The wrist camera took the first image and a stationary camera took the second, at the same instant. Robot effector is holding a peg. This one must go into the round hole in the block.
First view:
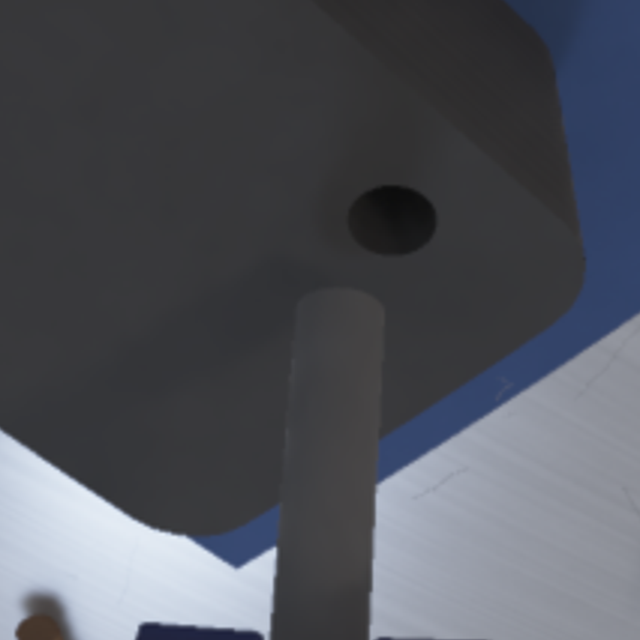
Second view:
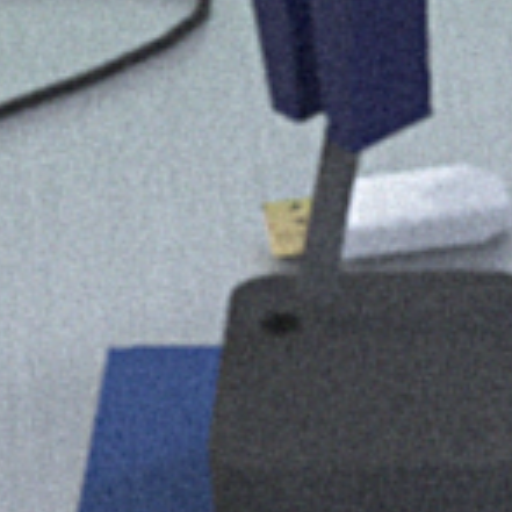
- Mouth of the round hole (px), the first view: x=392, y=221
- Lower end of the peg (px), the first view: x=340, y=310
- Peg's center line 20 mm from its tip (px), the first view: x=323, y=571
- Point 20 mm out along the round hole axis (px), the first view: x=389, y=417
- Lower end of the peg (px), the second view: x=314, y=293
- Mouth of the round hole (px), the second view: x=280, y=323
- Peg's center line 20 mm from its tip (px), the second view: x=337, y=171
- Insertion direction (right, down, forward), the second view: [0.03, 0.77, 0.64]
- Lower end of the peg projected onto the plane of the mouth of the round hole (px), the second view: x=316, y=320
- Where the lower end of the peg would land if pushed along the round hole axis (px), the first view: x=342, y=268
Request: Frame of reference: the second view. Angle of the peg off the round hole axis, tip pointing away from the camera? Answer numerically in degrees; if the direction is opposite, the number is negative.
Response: -11
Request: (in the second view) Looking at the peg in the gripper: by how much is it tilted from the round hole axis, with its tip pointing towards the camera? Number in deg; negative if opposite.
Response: 11
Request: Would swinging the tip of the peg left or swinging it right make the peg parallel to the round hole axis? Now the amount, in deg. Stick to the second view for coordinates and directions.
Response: Right, 14°
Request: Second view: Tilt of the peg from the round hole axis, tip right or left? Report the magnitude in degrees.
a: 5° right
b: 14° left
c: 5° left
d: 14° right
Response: b
